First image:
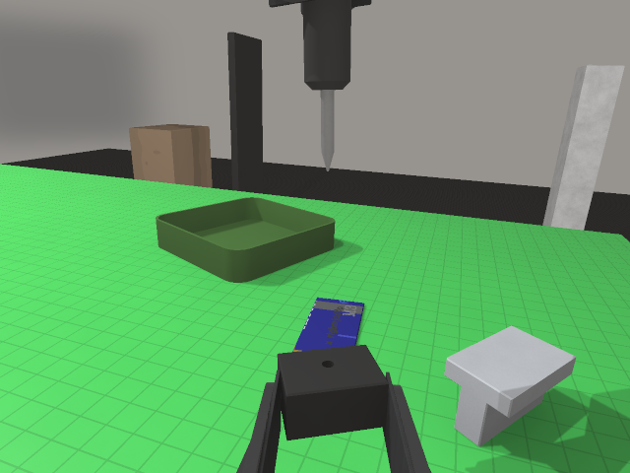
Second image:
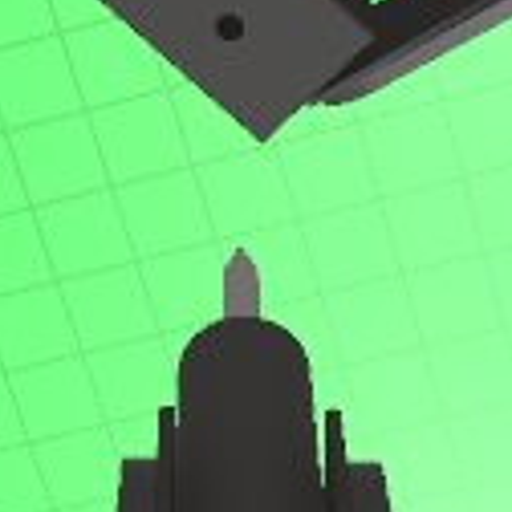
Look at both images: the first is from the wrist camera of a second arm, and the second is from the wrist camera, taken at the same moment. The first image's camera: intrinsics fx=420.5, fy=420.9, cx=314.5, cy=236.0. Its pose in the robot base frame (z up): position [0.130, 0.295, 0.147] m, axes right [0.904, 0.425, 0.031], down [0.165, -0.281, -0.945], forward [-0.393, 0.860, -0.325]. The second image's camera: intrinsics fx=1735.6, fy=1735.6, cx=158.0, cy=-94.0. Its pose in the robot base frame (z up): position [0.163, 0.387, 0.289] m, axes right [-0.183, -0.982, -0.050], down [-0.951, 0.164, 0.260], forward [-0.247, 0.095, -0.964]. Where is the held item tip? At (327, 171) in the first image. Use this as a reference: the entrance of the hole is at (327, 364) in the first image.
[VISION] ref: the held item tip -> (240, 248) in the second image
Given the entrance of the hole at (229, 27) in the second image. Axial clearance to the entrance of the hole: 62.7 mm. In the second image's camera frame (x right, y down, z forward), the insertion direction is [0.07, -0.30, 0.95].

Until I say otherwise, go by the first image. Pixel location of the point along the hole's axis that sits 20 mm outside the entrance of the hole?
(329, 307)

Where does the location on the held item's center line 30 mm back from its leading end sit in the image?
(327, 52)

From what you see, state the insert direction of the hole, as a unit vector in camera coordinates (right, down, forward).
[-0.01, 0.96, 0.29]

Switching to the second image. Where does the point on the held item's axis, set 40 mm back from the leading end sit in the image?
(248, 492)

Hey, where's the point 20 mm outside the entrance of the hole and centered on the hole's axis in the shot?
(224, 85)

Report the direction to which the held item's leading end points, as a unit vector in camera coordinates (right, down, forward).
[0.03, -0.30, 0.95]

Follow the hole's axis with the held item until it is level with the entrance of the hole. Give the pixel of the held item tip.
(251, 25)

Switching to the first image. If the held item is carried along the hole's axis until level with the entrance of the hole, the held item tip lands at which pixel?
(323, 368)

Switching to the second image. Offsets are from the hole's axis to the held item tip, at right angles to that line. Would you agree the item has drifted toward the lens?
Yes

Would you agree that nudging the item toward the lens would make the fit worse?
Yes

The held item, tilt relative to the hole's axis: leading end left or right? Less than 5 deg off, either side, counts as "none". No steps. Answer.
none
